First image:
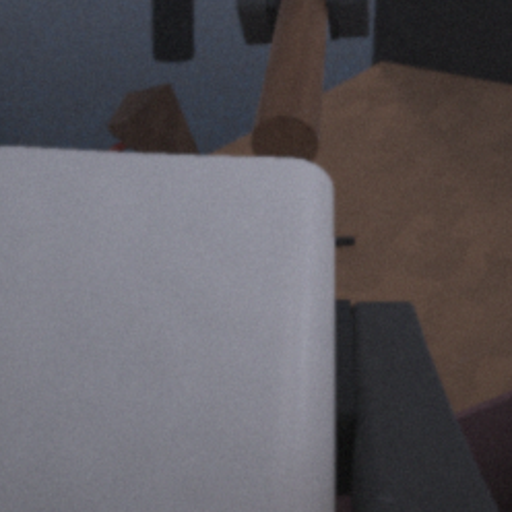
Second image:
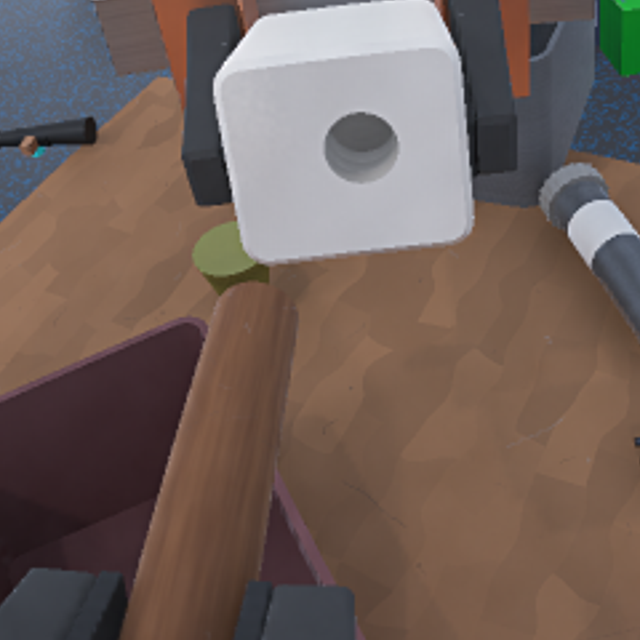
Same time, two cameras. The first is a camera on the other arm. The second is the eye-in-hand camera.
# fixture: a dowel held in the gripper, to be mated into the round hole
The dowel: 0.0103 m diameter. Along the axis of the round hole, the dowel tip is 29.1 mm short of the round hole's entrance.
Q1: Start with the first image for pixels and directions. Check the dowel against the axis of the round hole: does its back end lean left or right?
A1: Right
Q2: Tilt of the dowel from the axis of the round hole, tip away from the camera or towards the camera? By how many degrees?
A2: Towards, 4°
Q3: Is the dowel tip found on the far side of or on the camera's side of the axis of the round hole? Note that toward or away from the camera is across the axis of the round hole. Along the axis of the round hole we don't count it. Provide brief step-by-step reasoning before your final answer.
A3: The first image: tip at [284, 144], round hole at [146, 245]
The second image: tip at [256, 317], round hole at [361, 148]
Let g be the gap along the axis, d the offset away from the first image's camera, and s the offset to the right in the first image
s ≈ 15.3 mm
In the first image it looks 19.7 mm out along the axis: 0.79 g - 0.61 d + 0.08 s = 19.7
In the second image it looks 20.6 mm out along the axis: 0.31 g + 0.89 d + 0.33 s = 20.6
Solving: g = 29.1 mm, d = 7.4 mm
Final answer: Far side
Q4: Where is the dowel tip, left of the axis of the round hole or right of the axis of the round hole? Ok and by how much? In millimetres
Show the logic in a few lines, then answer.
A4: Tip at [284, 144], round hole at [146, 245]
Gap along the axis ≈ 29.1 mm
Pushed straight in, it lands at [273, 303]
Its miss has a component of 134.8 px right
Scale that way ≈ 8.8 px/mm
Offset = 134.8 / 8.8 = 15.3 mm
Final answer: Right, 15.3 mm
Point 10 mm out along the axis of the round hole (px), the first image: [162, 182]
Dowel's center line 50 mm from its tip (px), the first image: [304, 4]
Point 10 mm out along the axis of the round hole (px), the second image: [360, 171]
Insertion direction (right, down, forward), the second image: [-0.01, -0.44, 0.90]
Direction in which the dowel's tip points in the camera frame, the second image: [0.01, -0.51, 0.86]
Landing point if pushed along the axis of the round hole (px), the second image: [279, 222]
